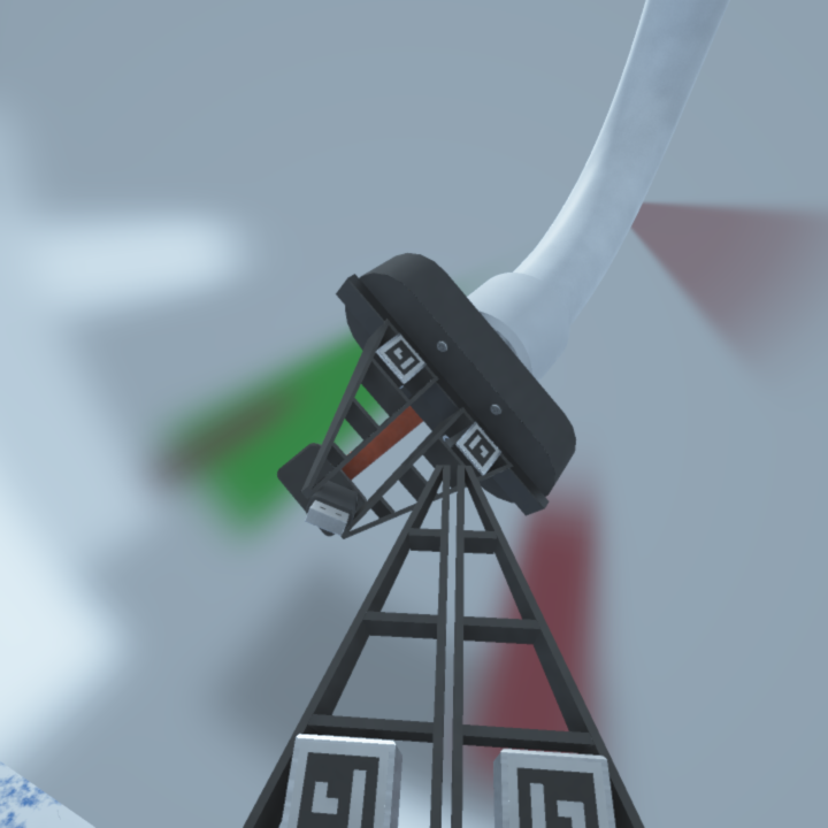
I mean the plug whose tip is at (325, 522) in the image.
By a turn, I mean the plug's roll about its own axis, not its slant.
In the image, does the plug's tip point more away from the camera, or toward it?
toward
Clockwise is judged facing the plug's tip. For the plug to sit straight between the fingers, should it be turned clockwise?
yes
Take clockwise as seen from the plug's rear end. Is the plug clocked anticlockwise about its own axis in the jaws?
no
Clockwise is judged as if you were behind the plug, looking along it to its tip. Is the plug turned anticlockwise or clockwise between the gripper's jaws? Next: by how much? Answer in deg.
clockwise, 26 degrees
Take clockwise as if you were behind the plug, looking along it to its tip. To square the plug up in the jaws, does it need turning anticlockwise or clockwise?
anticlockwise
